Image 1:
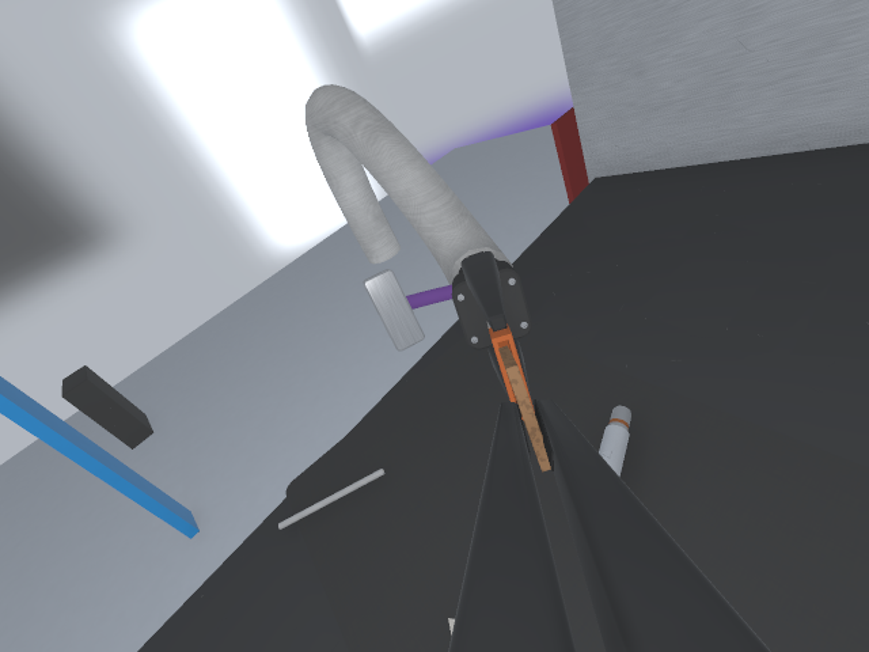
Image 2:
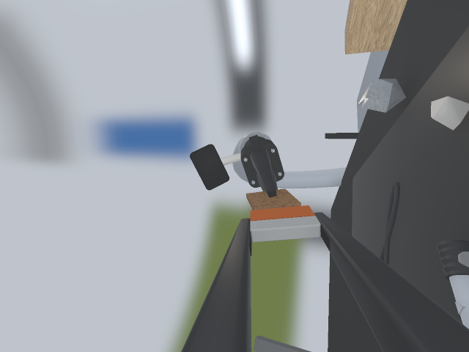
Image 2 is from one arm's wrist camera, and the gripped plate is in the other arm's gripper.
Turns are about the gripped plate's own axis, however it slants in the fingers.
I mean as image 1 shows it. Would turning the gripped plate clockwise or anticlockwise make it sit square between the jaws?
clockwise

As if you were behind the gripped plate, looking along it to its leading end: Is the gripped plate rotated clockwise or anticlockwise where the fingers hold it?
anticlockwise
